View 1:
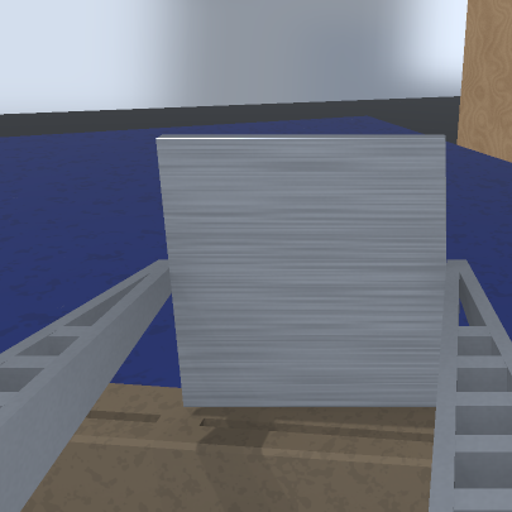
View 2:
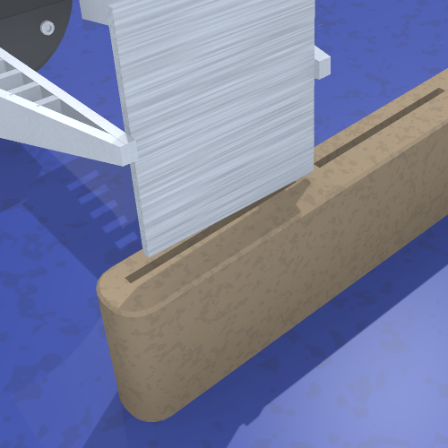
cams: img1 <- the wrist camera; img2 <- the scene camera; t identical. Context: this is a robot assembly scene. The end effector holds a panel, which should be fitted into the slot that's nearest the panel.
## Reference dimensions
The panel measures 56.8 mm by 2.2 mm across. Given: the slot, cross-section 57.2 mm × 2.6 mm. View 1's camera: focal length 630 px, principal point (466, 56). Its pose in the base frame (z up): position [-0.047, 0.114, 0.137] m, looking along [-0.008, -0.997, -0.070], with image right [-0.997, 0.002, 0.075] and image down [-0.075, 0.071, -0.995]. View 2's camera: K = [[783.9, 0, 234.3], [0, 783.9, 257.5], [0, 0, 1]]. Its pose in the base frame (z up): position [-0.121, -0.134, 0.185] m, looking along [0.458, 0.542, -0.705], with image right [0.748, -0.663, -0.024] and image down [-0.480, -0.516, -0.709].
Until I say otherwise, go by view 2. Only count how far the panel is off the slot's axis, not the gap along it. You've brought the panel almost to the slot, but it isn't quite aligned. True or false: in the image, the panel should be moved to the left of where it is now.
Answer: True
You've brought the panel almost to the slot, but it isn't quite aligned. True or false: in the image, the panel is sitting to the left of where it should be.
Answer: False
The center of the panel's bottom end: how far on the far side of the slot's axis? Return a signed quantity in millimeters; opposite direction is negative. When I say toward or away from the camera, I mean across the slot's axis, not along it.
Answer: +1.3
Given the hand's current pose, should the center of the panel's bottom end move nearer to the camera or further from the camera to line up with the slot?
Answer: Nearer
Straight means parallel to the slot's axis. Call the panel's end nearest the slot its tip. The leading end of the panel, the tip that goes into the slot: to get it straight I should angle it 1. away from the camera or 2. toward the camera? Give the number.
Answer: 1
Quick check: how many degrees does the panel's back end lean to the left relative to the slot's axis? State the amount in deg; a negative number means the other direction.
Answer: +1
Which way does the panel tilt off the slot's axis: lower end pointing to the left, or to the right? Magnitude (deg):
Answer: Right, 1 degree
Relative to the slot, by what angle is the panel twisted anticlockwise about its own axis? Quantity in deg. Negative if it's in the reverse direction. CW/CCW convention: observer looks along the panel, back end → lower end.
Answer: 0
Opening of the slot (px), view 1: (334, 431)
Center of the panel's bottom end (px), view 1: (316, 403)
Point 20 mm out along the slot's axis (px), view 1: (340, 341)
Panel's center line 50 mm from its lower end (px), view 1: (304, 187)
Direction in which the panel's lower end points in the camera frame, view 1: [0.00, 0.98, 0.20]
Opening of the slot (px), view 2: (215, 227)
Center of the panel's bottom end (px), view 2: (234, 210)
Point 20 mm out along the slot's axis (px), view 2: (212, 166)
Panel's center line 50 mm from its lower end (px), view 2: (222, 21)
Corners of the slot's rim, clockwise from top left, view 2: (124, 277), (290, 177), (296, 181), (130, 283)
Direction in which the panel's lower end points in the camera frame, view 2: [0.05, 0.80, 0.59]
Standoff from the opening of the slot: 4.4 mm
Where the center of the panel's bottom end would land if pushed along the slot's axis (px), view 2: (234, 222)
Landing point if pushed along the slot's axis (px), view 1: (315, 423)
